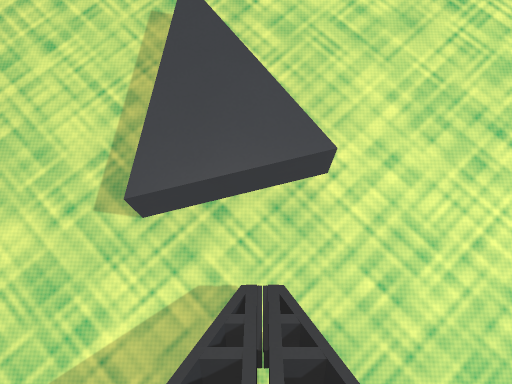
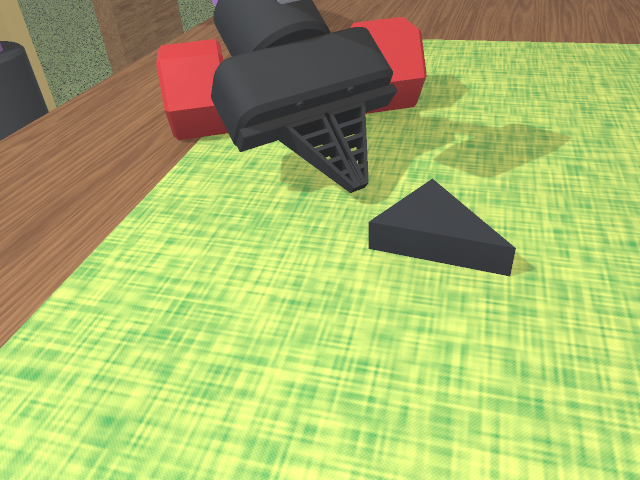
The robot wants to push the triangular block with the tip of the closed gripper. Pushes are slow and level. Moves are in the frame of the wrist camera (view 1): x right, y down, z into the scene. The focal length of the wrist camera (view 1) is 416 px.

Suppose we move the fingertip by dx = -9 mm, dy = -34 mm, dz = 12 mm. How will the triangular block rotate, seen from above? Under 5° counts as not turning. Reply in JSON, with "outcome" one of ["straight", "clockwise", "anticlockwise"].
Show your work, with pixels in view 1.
The push goes from [262, 294] to [230, 156].
In view 1, it goes mostly up.
The center of mass is at [217, 115]. Projected to the push's height, it's at [215, 108].
The push's line passes through the center of mass.
Pushing up, through the center of mass, slides it with almost no turn.
Answer: {"outcome": "straight"}
